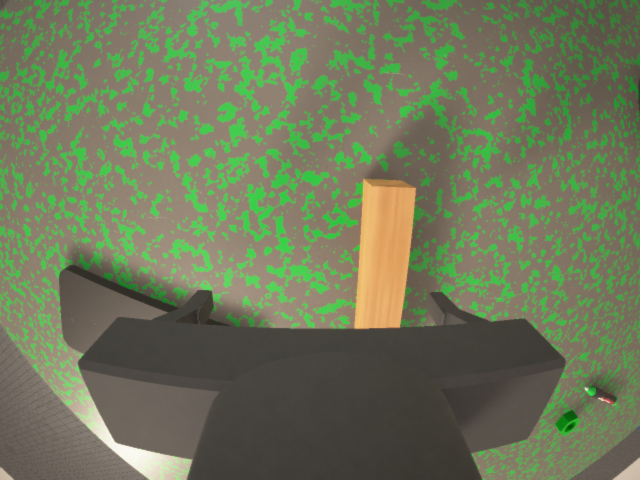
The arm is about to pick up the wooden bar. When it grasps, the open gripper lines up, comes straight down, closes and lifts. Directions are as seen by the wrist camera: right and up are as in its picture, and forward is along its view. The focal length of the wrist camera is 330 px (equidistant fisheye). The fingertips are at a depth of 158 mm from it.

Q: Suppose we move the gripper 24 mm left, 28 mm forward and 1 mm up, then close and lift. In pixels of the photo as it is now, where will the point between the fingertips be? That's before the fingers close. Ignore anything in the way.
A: (279, 291)

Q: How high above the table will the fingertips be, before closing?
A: 11 mm

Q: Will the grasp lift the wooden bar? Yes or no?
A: No
